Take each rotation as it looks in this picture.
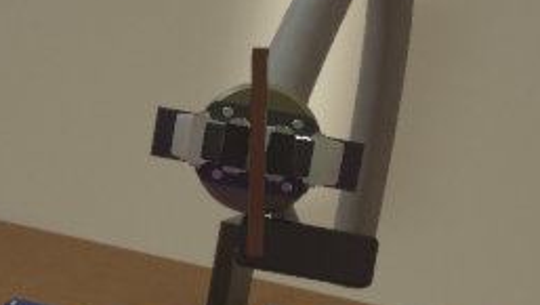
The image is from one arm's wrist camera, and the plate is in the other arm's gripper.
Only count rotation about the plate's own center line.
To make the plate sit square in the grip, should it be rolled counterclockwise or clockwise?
Clockwise

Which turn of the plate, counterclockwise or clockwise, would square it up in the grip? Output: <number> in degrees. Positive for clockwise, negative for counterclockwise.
9
